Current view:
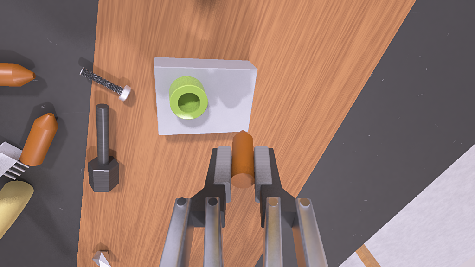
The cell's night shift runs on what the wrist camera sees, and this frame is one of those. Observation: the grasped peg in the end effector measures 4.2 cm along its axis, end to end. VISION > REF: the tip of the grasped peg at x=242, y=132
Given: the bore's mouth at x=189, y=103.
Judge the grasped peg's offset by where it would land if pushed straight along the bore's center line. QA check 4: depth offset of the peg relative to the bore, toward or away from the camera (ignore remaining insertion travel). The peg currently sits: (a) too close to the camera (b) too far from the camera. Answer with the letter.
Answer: b
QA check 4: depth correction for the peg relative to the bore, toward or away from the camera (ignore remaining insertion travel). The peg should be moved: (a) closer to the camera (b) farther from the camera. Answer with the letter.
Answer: a
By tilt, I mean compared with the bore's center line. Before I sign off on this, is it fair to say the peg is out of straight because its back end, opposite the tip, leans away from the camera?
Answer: Yes
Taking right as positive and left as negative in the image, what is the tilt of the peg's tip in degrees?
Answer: 17°
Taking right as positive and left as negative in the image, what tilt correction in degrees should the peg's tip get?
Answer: -17°
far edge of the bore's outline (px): x=193, y=112
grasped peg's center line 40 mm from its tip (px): x=242, y=177
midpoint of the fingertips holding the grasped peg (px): x=242, y=156
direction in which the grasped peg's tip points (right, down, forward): [0.01, -0.66, 0.75]
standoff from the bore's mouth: 5 mm
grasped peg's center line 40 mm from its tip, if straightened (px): x=261, y=169
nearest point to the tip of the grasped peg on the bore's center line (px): x=189, y=106
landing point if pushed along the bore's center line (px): x=240, y=128
